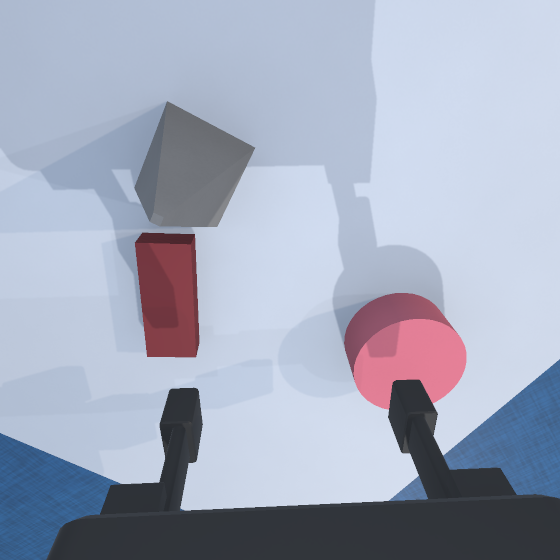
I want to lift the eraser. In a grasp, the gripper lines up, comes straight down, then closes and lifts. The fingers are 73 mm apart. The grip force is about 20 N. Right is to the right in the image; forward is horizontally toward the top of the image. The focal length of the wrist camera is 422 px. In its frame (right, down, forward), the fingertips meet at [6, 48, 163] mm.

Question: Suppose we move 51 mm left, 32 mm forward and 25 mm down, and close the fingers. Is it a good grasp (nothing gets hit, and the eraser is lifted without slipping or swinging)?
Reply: No.

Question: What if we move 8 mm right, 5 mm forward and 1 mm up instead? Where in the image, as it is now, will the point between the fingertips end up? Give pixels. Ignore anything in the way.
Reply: [317, 393]

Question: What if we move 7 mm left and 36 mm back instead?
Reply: [278, 470]
